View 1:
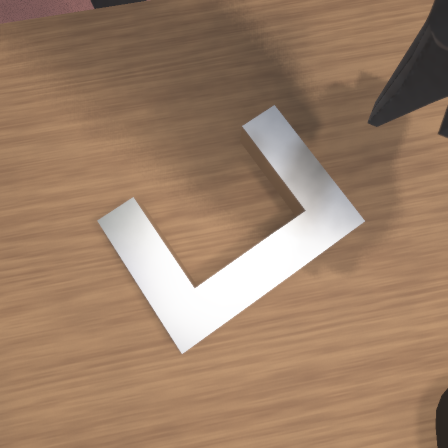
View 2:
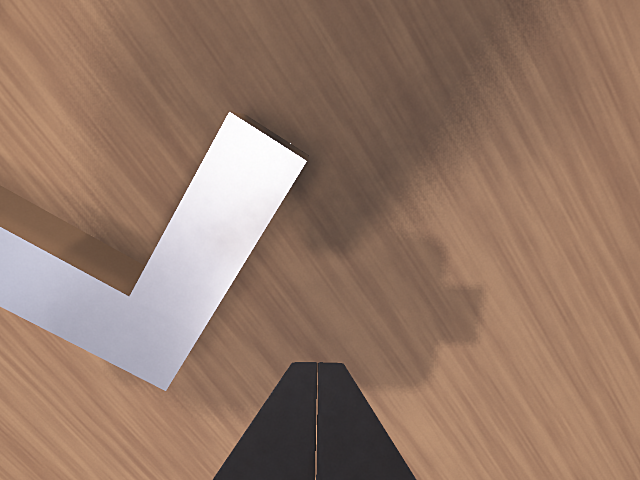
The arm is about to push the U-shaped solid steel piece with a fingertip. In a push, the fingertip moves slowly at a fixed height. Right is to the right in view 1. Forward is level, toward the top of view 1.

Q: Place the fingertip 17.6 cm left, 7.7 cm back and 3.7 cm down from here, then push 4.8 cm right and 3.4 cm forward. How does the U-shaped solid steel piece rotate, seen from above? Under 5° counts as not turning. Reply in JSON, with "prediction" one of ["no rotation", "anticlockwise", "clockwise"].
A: {"prediction": "clockwise"}
